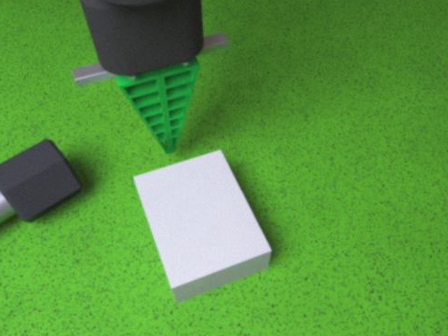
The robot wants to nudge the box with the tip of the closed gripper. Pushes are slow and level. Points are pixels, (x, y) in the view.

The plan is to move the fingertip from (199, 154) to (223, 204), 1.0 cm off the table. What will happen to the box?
It slides, and turns clockwise by about 15° (seen from above).
